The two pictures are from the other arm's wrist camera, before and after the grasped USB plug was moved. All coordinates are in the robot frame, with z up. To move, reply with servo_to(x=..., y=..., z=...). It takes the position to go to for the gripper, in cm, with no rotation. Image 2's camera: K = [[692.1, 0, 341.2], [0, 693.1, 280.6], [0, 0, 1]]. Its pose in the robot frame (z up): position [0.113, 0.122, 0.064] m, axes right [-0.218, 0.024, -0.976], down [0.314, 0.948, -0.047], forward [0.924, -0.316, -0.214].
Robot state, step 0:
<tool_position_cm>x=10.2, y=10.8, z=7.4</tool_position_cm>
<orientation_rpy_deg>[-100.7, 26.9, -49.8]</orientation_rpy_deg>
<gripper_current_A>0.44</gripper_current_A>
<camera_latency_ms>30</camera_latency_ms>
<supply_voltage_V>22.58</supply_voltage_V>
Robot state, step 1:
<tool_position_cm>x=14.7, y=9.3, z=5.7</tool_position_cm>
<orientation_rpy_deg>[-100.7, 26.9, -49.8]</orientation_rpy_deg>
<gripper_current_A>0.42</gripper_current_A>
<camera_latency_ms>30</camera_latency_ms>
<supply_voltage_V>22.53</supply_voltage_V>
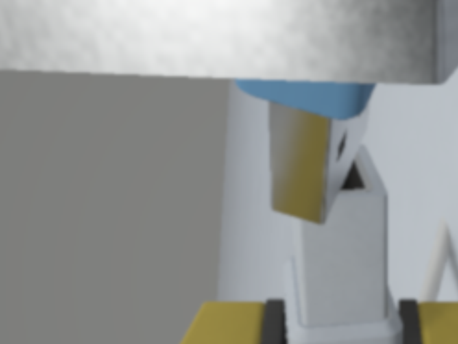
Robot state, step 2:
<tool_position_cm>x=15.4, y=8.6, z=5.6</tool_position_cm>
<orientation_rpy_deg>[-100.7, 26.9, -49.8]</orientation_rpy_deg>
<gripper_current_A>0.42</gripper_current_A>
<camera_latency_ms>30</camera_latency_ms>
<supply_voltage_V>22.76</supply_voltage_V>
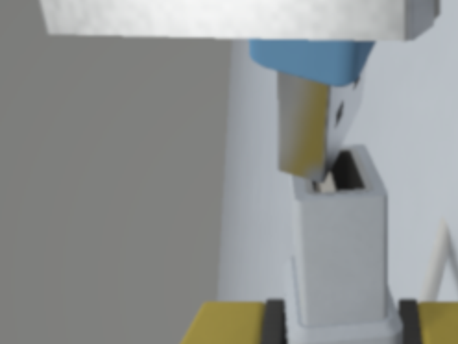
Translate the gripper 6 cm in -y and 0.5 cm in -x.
servo_to(x=14.9, y=2.6, z=5.6)
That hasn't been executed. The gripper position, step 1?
x=14.7, y=9.3, z=5.7
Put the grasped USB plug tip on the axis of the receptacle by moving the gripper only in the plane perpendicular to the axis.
servo_to(x=15.5, y=8.5, z=5.5)
